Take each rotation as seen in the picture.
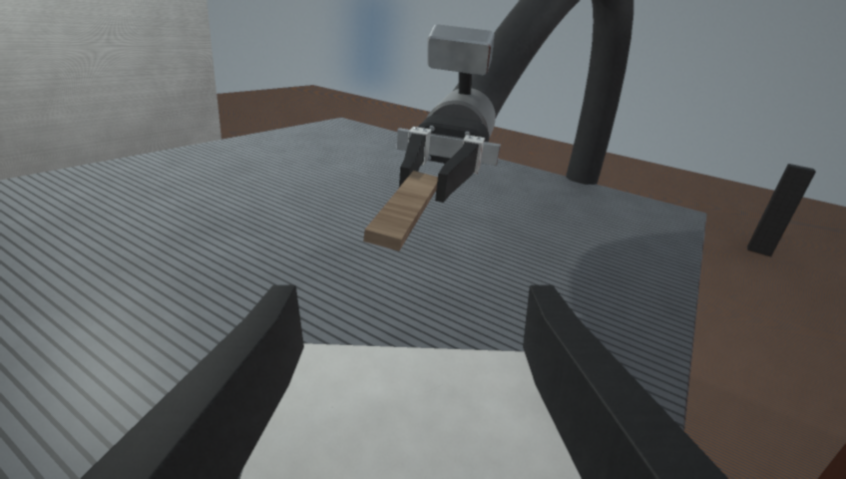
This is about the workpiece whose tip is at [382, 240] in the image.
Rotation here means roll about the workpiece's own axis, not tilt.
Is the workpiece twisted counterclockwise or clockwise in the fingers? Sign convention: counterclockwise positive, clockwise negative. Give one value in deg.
-4
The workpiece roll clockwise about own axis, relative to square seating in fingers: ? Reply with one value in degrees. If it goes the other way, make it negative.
4
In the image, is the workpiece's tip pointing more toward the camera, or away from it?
toward
